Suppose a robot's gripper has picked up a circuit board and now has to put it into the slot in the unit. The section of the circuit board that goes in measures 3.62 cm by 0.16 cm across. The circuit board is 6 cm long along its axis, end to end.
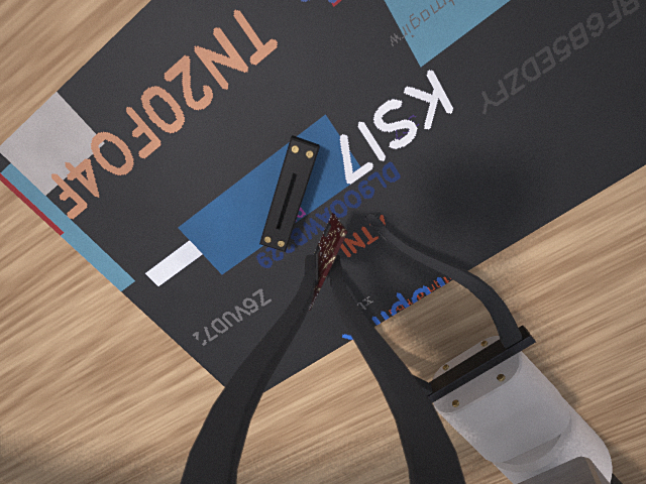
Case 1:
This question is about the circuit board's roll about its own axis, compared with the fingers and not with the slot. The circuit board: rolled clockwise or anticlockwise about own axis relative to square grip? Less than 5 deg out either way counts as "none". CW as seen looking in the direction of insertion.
clockwise
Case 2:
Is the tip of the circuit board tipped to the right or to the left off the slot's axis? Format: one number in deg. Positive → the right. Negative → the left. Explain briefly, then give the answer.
Tip at (320, 241)
50 mm back along its center line: (325, 265)
If it were straight, that would be at (322, 283)
The difference has a component of 1.0 px to the right
At about 2.3 px/mm, that's 1.0 / 2.3 = 0.4 mm
Its tail end leans asin(0.4 / 50) = 0° that way
=> 0
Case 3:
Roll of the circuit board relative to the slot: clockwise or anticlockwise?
clockwise
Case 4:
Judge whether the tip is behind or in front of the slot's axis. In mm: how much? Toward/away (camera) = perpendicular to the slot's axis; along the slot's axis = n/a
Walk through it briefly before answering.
Tip at (320, 241), slot at (286, 202)
Gap along the axis ≈ 21.8 mm
Pushed straight in, it lands at (319, 229)
Its miss has a component of 22.9 px away from the viewer
Scale that way ≈ 1.53 px/mm
Offset = 22.9 / 1.53 = 15.0 mm
=> behind, 15.0 mm
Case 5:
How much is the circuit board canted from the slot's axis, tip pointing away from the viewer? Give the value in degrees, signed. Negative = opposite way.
10
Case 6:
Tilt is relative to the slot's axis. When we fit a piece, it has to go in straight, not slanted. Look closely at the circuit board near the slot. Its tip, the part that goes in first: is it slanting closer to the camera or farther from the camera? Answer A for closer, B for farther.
B
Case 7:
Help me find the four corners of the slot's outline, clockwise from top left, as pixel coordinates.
(293, 173), (296, 174), (279, 229), (276, 228)
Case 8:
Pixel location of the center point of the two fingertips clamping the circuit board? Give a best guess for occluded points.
(322, 257)
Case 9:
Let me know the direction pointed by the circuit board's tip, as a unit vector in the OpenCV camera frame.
[-0.05, -0.20, 0.98]
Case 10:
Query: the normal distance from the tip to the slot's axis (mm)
27.0 mm
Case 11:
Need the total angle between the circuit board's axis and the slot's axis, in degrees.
10 deg
